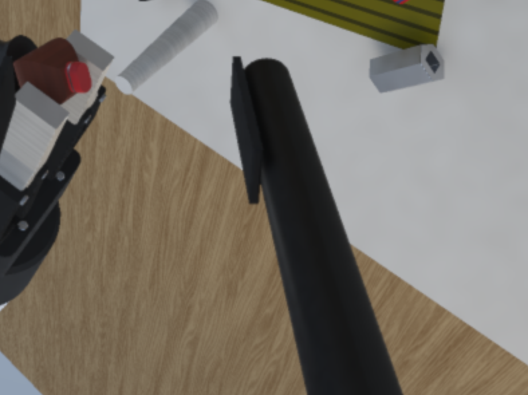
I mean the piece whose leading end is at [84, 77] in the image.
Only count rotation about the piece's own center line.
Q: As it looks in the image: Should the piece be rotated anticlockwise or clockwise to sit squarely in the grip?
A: Anticlockwise

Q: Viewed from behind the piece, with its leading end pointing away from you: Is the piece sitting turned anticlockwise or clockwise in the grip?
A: Anticlockwise

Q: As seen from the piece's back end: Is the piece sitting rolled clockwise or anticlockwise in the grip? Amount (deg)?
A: Anticlockwise, 14°
